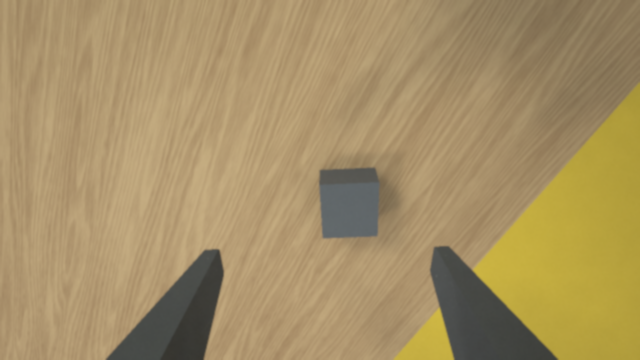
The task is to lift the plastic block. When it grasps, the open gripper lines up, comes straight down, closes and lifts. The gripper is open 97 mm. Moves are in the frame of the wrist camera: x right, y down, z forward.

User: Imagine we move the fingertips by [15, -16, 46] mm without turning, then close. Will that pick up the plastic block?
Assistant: No
